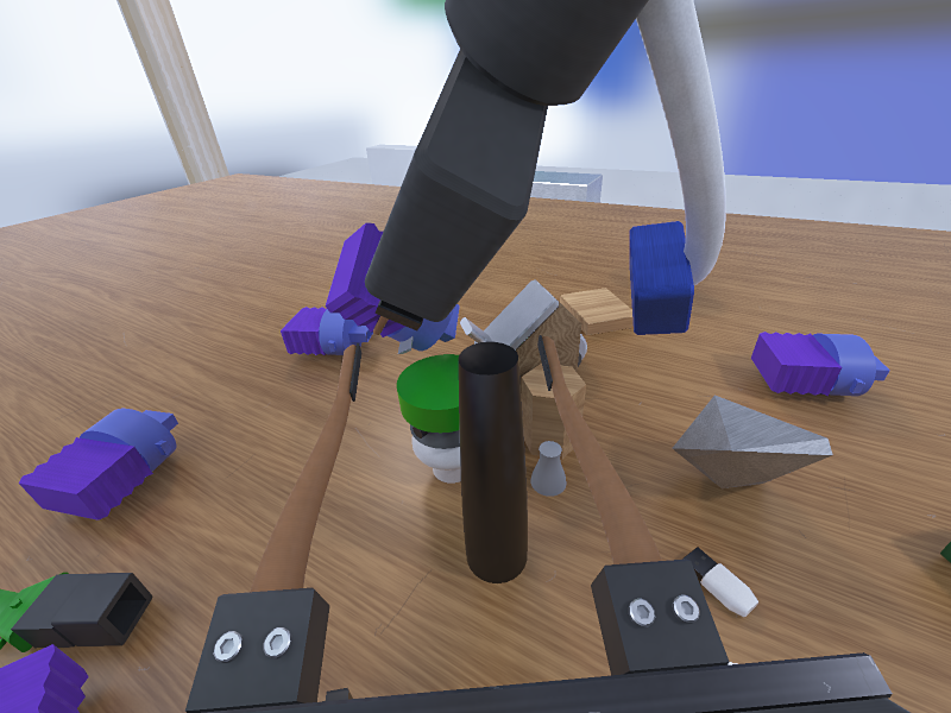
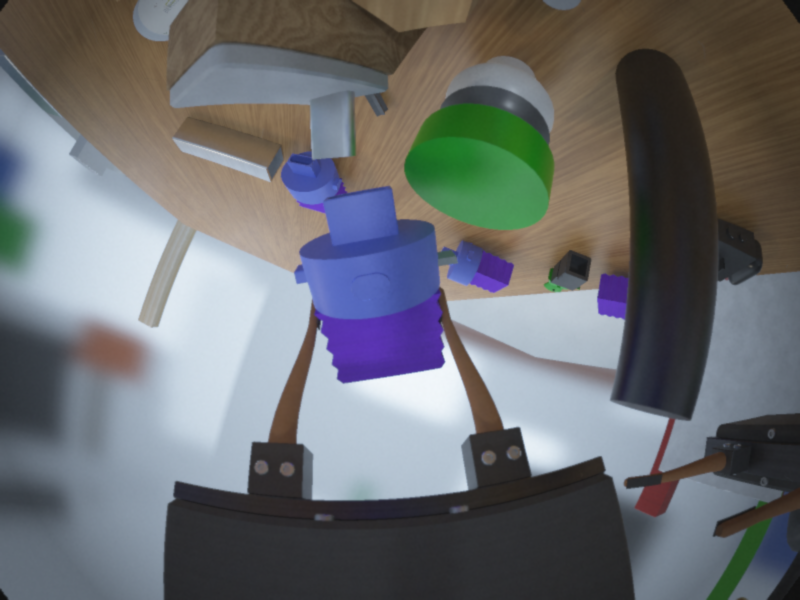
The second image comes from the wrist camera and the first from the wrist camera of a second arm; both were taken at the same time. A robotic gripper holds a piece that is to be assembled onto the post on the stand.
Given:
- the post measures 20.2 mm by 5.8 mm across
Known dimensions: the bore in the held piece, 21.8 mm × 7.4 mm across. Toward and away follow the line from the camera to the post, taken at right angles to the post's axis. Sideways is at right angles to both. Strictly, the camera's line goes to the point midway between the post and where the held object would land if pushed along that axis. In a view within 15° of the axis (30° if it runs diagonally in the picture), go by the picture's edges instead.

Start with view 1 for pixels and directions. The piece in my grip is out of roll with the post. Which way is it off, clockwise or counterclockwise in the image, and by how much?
Clockwise, by 37.8°.
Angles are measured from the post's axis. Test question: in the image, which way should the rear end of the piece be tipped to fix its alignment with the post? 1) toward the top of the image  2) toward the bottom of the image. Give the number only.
1
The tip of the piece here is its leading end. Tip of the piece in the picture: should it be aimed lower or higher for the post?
lower
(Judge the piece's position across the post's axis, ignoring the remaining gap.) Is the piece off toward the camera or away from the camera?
toward the camera
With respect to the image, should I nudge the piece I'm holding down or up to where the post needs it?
up
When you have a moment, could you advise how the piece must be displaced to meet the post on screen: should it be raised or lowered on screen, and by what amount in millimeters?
Raised, 4 mm
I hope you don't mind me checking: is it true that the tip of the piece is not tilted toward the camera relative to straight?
Yes
